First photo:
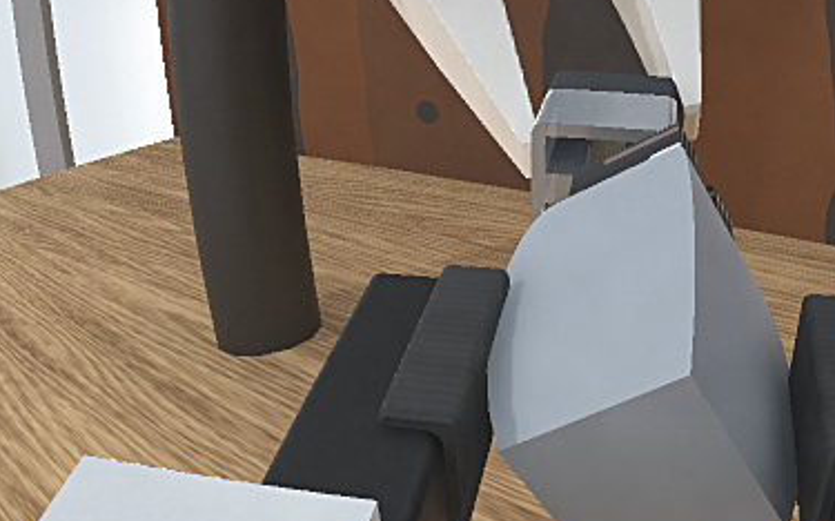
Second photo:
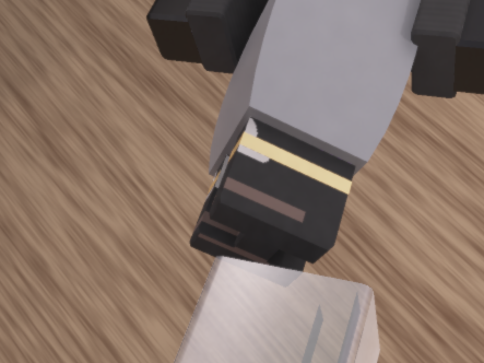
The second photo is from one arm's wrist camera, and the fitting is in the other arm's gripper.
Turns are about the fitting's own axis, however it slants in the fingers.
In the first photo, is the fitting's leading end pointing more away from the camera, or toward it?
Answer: Away

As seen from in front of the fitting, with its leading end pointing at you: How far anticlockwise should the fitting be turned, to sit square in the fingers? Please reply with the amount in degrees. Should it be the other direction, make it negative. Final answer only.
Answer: 31.2
